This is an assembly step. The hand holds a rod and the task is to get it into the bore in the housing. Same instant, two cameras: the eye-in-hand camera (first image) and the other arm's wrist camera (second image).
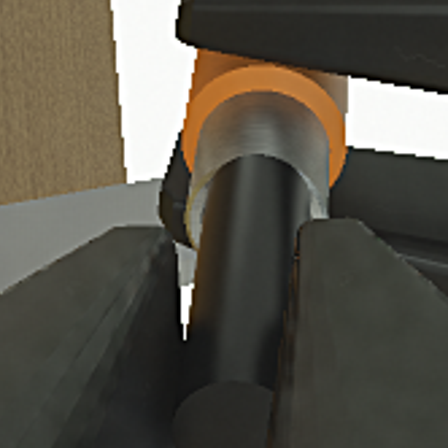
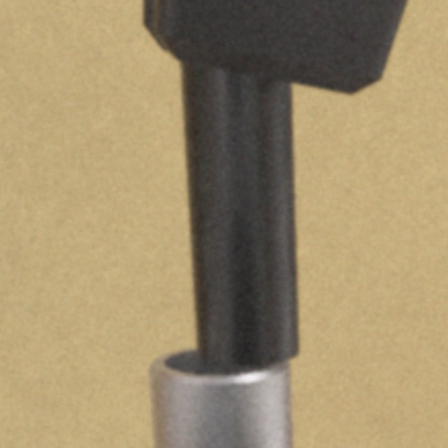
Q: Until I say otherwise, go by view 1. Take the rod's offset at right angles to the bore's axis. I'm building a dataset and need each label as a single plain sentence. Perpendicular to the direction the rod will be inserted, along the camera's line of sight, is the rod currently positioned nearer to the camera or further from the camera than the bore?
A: It is positioned nearer to the camera.
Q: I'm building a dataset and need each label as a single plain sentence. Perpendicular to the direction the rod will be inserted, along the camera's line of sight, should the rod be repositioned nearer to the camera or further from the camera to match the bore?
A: It should be repositioned further from the camera.
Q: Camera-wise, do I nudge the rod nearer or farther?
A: farther
